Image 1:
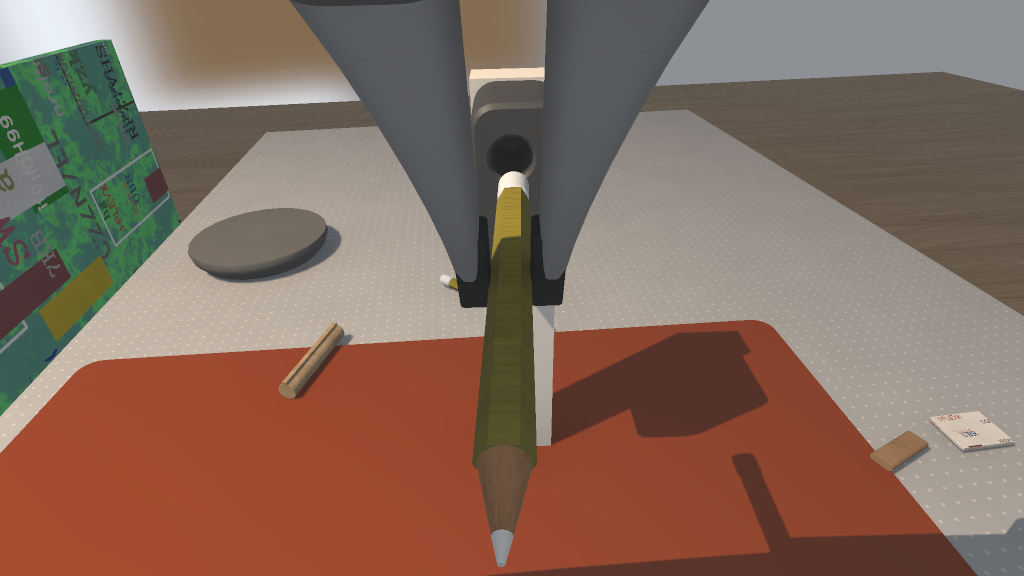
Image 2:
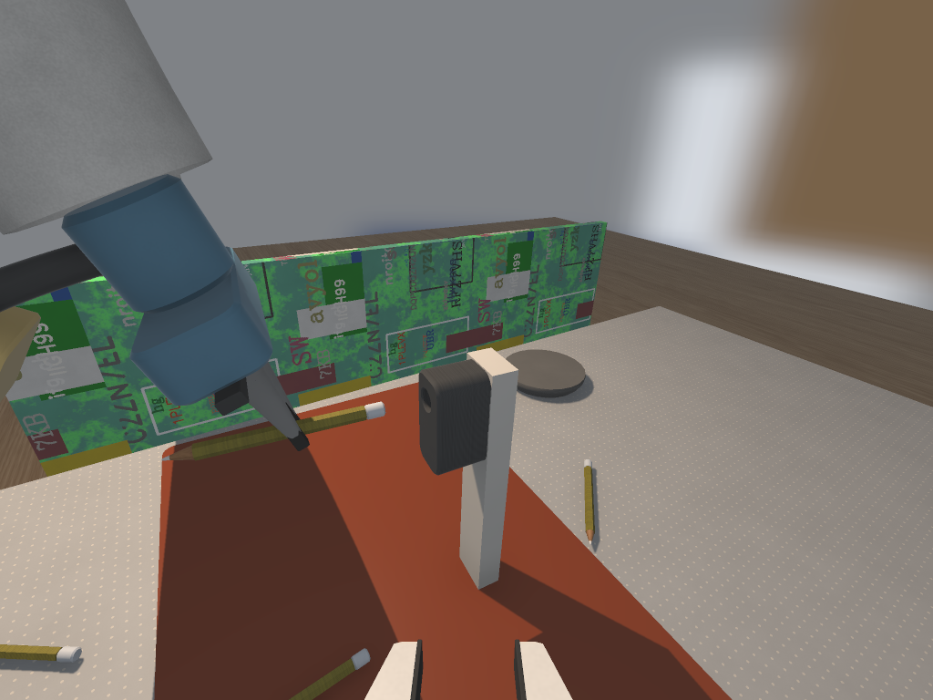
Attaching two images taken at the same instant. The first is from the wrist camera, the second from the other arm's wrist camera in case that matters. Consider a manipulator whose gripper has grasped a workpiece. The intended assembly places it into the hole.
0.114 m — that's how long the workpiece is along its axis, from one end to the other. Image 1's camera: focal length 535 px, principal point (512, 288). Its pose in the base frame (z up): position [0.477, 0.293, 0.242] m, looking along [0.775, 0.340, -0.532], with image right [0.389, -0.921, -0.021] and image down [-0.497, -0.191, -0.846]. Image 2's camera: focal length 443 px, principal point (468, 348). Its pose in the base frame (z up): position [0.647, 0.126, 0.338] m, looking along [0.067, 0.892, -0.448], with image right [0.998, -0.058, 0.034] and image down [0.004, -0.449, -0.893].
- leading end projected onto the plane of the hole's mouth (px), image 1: (511, 154)
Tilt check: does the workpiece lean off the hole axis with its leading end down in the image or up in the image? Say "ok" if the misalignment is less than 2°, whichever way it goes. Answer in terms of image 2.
ok
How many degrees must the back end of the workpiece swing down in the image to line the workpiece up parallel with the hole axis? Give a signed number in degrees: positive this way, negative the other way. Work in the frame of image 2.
1
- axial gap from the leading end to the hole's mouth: 27 mm
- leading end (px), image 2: (384, 408)
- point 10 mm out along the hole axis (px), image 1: (512, 169)
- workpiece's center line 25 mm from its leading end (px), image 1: (512, 221)
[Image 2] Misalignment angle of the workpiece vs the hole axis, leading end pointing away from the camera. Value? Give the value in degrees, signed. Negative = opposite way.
-2
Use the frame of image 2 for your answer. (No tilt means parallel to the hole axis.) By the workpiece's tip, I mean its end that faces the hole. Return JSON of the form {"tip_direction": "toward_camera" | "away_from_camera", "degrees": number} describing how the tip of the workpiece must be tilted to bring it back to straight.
{"tip_direction": "away_from_camera", "degrees": 2}
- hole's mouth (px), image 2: (425, 400)
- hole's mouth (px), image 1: (511, 159)
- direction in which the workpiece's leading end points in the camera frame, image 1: [0.01, -0.54, 0.84]
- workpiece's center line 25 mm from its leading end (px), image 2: (342, 418)
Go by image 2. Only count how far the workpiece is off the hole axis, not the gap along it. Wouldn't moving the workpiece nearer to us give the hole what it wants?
No
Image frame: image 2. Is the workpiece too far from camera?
No
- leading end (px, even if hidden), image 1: (513, 184)
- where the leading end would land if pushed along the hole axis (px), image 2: (425, 398)
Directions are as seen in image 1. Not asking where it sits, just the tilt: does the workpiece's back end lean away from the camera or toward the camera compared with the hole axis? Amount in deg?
0°
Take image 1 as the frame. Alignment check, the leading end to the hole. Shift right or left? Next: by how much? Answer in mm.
0 mm
